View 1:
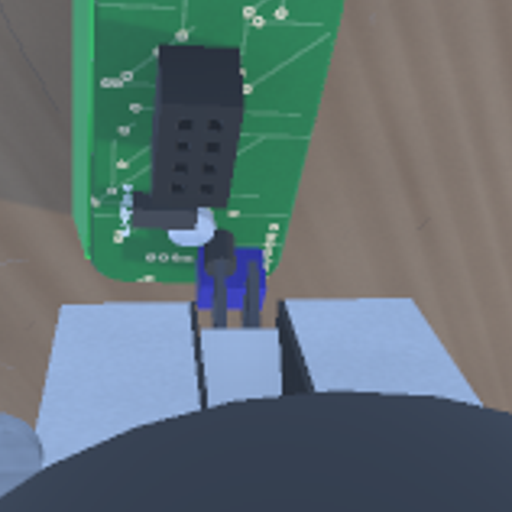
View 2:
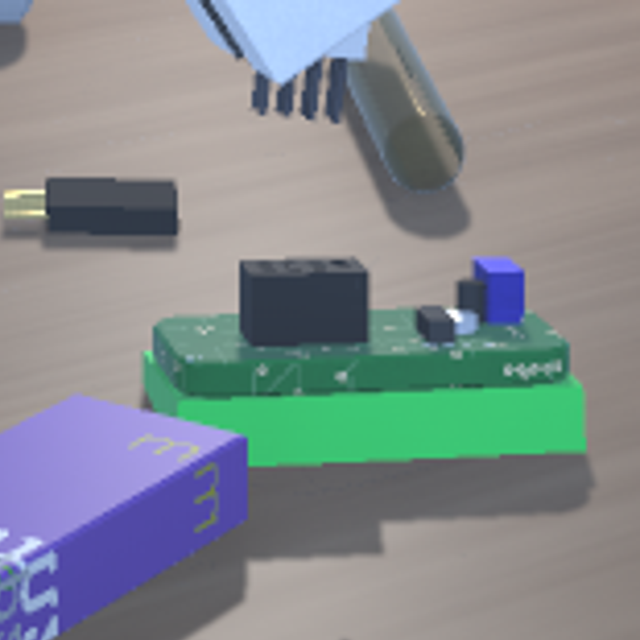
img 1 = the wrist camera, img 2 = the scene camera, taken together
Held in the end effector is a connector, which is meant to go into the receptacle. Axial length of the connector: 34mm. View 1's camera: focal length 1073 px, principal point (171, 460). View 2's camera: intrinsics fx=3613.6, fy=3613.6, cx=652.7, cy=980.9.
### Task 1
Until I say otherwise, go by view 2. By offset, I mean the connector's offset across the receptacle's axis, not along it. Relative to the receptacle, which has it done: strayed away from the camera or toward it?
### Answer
away
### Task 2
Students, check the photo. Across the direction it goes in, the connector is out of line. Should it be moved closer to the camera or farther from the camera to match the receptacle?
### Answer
Closer
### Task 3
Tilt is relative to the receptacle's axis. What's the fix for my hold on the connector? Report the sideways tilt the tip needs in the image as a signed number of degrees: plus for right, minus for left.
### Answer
8°
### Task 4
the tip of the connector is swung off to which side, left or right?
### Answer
left
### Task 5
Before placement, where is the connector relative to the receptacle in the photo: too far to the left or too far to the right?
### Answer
It's too far to the left.
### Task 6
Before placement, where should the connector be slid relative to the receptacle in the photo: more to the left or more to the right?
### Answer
It should be slid more to the right.
